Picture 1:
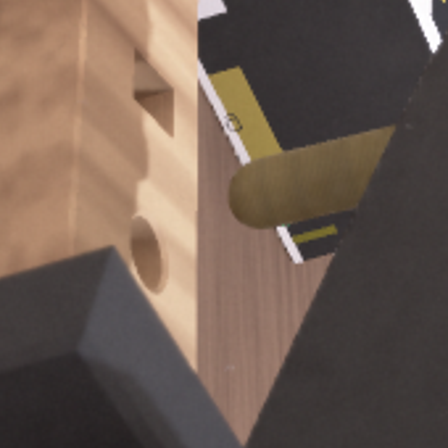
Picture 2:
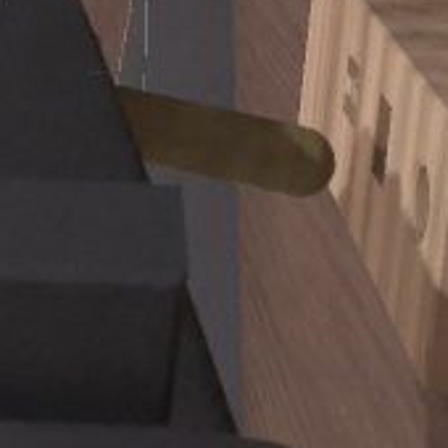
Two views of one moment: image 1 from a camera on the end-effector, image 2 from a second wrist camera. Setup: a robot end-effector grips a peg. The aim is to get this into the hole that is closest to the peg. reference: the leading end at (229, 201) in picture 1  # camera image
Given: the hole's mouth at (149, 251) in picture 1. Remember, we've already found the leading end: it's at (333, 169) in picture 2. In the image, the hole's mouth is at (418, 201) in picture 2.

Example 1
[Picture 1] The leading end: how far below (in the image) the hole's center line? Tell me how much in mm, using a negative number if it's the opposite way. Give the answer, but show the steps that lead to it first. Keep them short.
Leading end at (229, 201), hole at (149, 251)
Gap along the axis ≈ 8.1 mm
Pushed straight in, it lands at (156, 222)
Its miss has a component of 26.5 px up in the image
Scale that way ≈ 9.96 px/mm
Offset = 26.5 / 9.96 = 2.7 mm
So: -2.7

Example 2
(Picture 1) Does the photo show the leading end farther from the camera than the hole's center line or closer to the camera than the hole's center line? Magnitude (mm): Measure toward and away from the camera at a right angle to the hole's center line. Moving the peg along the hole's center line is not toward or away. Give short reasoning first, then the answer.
Picture 1: leading end at (229, 201), hole at (149, 251)
Picture 2: leading end at (333, 169), hole at (418, 201)
Let g be the gap along the axis, d the offset away from picture 1's camera, and s the offset downward in picture 1
s ≈ -2.7 mm
In picture 1 it looks 8.7 mm out along the axis: 0.92 g + 0.4 d = 8.7
In picture 2 it looks -2.5 mm across the axis (down is positive): -0.98 d - 0.2 s = -2.5
Solving: g = 8.1 mm, d = 3.1 mm
So: farther, 3.1 mm

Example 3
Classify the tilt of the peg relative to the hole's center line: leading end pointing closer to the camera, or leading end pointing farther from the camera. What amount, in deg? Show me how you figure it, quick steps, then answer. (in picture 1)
Leading end at (229, 201)
10 mm back along its center line: (324, 178)
If it were straight, that would be at (320, 176)
The difference has a component of 4.0 px farther from the camera
At about 3.08 px/mm, that's 4.0 / 3.08 = 1.3 mm
Its back end leans asin(1.3 / 10) = 7° that way, so its leading end points closer to the camera
So: closer, 7°
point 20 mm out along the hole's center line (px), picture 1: (334, 200)
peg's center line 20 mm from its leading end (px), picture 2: (144, 126)
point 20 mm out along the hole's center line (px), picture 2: (222, 185)
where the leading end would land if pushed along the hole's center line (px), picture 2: (411, 175)

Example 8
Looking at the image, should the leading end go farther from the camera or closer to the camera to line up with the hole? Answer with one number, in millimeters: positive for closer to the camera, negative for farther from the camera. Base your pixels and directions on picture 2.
3.3

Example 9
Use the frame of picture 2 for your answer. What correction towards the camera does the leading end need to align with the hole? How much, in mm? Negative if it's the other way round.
3.3
